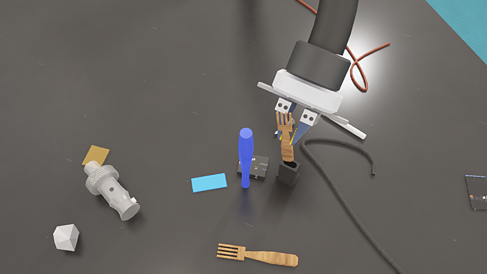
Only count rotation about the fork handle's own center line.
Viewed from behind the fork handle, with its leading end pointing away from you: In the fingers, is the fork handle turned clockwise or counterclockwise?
Counterclockwise
